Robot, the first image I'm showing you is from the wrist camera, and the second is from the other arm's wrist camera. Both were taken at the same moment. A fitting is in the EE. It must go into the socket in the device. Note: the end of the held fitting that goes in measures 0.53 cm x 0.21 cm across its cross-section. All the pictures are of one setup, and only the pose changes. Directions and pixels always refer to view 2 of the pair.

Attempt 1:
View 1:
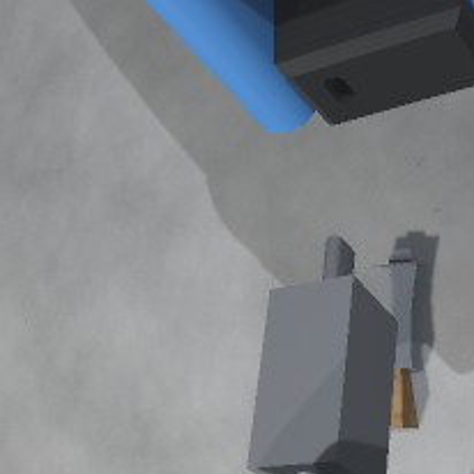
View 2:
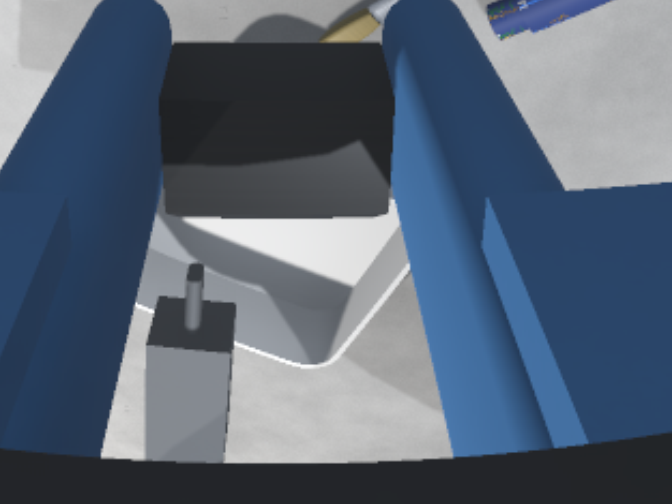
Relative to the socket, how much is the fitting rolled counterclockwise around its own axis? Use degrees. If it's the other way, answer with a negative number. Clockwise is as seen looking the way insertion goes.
2

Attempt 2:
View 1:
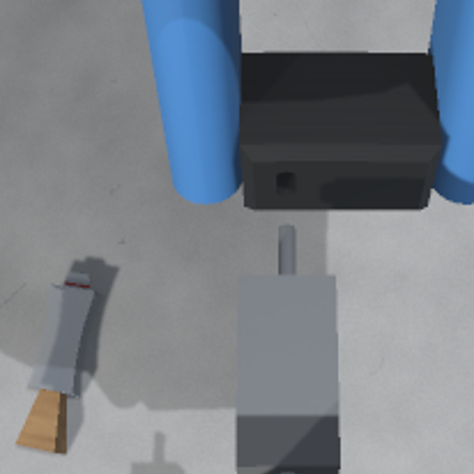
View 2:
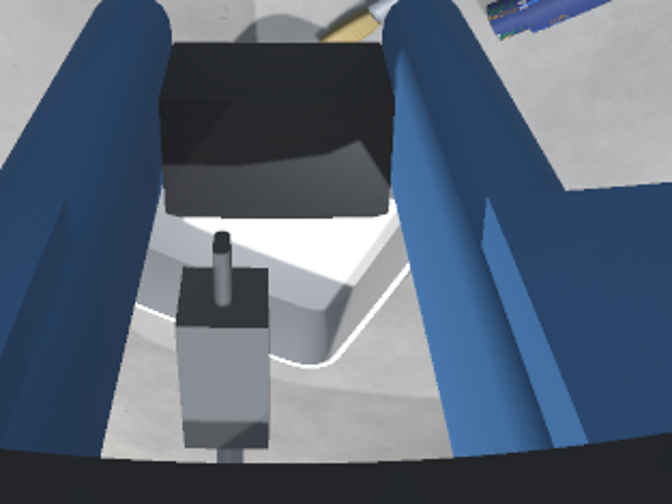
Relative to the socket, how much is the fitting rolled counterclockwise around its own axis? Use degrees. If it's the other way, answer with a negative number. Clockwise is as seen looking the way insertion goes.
0
